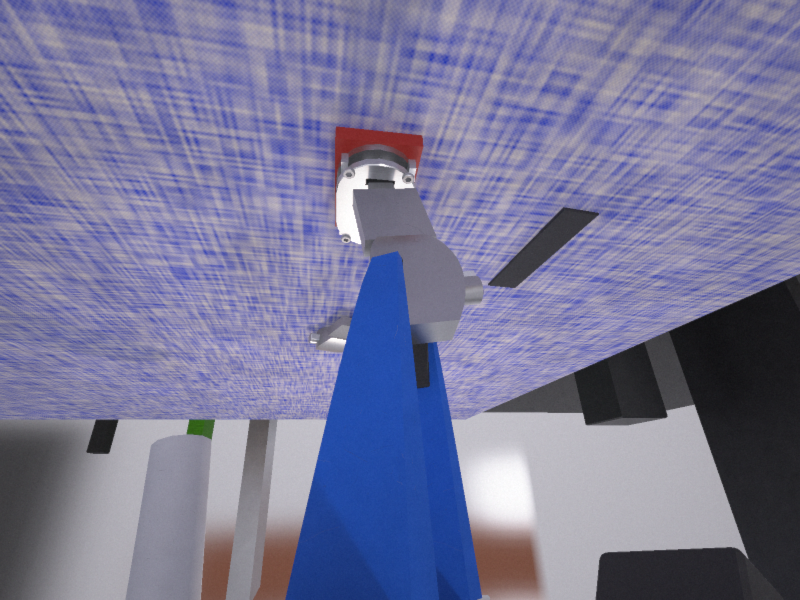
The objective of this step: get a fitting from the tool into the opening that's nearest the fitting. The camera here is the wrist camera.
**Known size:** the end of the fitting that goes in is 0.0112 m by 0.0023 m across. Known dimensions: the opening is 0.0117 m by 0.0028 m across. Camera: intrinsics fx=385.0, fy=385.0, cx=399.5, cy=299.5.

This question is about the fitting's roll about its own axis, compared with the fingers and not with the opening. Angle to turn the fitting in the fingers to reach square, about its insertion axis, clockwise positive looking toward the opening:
-28°
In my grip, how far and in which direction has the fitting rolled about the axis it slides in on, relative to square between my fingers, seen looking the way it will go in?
28° clockwise
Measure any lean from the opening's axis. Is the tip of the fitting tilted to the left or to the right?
The tip is tilted to the left.
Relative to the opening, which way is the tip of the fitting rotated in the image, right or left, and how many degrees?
Left, 10 degrees
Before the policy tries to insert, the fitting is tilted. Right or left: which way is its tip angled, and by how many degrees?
Left, 10 degrees
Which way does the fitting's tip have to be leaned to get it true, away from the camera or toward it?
Toward
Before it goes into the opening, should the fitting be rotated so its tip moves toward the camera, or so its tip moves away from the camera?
It should be rotated so its tip moves toward the camera.
